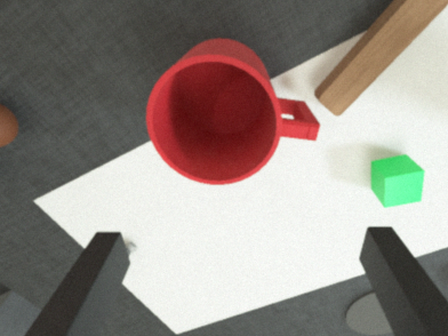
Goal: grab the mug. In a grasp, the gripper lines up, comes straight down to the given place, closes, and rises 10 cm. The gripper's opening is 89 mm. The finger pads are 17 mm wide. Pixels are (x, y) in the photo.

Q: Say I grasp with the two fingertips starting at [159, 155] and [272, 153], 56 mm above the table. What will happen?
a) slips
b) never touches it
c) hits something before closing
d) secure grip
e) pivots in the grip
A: a
